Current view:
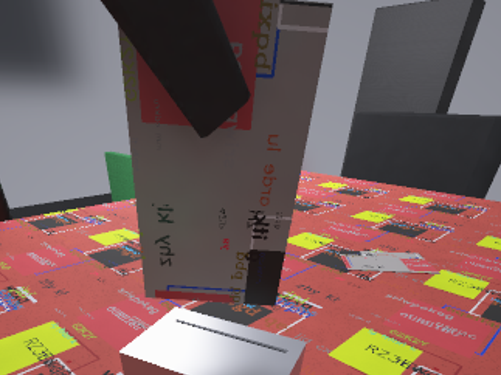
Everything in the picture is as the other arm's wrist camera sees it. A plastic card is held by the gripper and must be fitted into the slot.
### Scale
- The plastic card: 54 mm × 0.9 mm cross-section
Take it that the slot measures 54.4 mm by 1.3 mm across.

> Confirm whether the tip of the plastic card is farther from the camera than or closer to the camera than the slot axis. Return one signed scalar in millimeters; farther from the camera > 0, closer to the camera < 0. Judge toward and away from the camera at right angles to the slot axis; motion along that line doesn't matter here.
-1
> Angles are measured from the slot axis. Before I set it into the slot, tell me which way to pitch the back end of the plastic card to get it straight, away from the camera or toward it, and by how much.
Away from the camera by 3°
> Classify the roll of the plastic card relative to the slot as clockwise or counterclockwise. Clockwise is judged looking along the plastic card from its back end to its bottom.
Counterclockwise
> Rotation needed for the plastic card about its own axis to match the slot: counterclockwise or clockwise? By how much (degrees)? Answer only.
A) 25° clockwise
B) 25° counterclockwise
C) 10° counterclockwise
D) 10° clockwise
A
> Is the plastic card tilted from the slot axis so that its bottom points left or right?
Left
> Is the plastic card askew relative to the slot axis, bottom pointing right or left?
Left
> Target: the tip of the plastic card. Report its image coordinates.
(210, 301)
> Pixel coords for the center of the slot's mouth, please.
(228, 335)
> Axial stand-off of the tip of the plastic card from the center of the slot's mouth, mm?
17 mm
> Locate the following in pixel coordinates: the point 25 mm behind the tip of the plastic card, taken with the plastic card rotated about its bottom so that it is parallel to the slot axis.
(210, 240)
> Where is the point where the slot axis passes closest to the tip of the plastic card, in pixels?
(229, 301)
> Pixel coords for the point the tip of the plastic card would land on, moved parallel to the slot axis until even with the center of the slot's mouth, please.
(210, 335)
